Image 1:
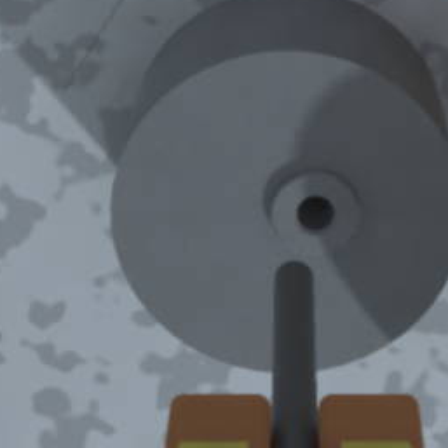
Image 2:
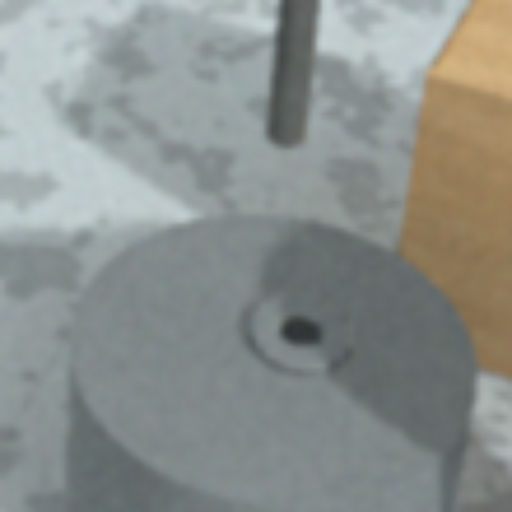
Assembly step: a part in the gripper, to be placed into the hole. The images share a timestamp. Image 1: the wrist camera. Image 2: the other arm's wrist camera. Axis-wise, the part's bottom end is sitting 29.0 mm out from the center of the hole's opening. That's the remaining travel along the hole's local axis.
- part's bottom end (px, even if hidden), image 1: (293, 276)
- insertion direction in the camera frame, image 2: [0.01, 0.81, 0.58]
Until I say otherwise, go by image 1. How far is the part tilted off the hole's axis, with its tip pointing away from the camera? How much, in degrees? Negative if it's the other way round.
1
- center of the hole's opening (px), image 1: (315, 215)
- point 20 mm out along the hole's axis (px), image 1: (317, 280)
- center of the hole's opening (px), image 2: (301, 329)
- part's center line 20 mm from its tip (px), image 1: (294, 357)
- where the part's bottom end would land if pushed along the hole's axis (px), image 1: (294, 180)
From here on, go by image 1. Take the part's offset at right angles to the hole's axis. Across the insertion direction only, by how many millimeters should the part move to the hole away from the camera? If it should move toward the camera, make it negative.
+5.8 mm
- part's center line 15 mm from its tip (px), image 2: (295, 45)
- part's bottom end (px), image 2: (285, 139)
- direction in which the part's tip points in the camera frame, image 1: [0.00, -0.25, 0.97]
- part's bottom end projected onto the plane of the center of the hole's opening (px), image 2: (267, 301)
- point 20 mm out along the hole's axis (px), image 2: (315, 218)
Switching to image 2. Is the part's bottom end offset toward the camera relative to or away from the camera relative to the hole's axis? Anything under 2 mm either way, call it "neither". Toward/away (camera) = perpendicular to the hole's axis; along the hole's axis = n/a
away
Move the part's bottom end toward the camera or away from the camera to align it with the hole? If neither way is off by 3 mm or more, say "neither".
toward
